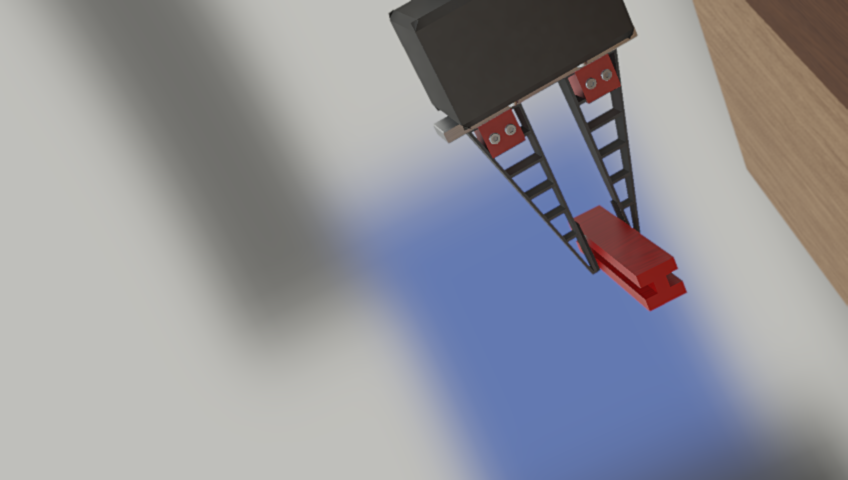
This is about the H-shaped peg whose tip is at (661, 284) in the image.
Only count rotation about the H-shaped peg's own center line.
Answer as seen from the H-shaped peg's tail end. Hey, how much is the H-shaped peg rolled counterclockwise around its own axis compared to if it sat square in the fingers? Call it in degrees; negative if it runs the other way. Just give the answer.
3
